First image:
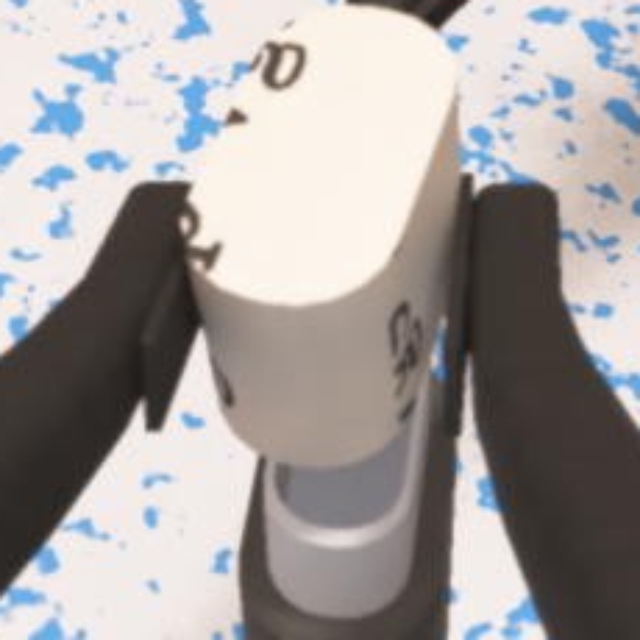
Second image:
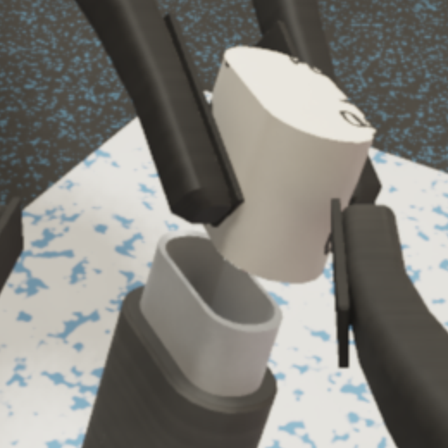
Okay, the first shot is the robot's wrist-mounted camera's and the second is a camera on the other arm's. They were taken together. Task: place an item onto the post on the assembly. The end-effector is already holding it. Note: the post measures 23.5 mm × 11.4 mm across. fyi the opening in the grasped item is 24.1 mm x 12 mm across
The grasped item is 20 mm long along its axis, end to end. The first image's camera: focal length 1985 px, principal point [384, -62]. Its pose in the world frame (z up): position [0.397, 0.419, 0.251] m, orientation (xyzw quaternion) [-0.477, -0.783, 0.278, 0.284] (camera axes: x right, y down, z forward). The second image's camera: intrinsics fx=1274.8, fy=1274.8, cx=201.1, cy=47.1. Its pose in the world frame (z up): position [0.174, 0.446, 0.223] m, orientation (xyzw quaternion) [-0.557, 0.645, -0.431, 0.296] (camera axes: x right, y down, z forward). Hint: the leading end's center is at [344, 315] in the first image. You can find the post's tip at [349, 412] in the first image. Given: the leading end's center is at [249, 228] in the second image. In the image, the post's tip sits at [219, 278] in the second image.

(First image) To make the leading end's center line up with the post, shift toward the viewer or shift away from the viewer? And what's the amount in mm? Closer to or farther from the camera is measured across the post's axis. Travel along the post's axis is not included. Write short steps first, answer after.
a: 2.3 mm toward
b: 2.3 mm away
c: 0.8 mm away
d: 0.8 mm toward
The first image: leading end at [344, 315], post at [349, 412]
The second image: leading end at [249, 228], post at [219, 278]
Let g be the gap along the axis, d the offset away from the first image's camera, and s the offset to the right in the first image
s ≈ -0.3 mm
In the first image it looks 7.2 mm out along the axis: 0.56 g + 0.83 d = 7.2
In the second image it looks 7.4 mm out along the axis: 0.86 g - 0.35 d - 0.38 s = 7.4
Solving: g = 9.4 mm, d = 2.3 mm
So: a
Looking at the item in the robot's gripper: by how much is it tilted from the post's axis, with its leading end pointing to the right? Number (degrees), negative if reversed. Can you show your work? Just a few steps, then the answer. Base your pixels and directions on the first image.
Leading end at [344, 315]
20 mm back along its center line: [323, 146]
If it were straight, that would be at [341, 141]
The difference has a component of 17.9 px to the left
At about 14.39 px/mm, that's 17.9 / 14.39 = 1.2 mm
Its tail end leans asin(1.2 / 20) = 3° that way, so its leading end points to the right
So: 3
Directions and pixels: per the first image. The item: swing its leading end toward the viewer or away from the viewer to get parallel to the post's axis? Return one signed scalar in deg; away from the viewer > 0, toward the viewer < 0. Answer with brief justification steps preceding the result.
Leading end at [344, 315]
20 mm back along its center line: [323, 146]
If it were straight, that would be at [341, 141]
The difference has a component of 4.6 px toward the viewer
At about 10.83 px/mm, that's 4.6 / 10.83 = 0.4 mm
Its tail end leans asin(0.4 / 20) = 1° that way, so its leading end points away from the viewer
So: -1
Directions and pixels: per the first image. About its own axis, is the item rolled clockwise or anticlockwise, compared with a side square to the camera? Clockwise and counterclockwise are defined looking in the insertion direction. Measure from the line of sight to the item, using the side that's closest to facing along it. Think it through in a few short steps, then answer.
Across its leading end, its midline runs from [253, 294] to [438, 336]
Square to the camera, that would run from [247, 328] to [441, 302]
So it's rolled about 24° clockwise
So: clockwise
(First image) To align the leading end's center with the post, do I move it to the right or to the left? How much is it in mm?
0.3 mm right
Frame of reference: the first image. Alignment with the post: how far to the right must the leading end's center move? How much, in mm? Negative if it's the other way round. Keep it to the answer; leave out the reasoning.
0.3
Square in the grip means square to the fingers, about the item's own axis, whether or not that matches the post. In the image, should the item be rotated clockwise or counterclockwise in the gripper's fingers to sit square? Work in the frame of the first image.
counterclockwise
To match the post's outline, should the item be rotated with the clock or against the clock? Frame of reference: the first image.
against
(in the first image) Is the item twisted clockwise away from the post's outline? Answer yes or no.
Yes
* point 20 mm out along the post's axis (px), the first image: [347, 253]
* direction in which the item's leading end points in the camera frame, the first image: [0.06, 0.72, 0.69]
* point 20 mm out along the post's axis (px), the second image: [259, 150]
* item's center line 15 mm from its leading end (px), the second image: [284, 127]
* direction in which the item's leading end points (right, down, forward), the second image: [-0.29, 0.90, 0.31]
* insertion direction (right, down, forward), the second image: [-0.26, 0.89, 0.37]
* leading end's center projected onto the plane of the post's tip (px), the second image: [230, 287]
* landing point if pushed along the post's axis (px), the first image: [346, 387]
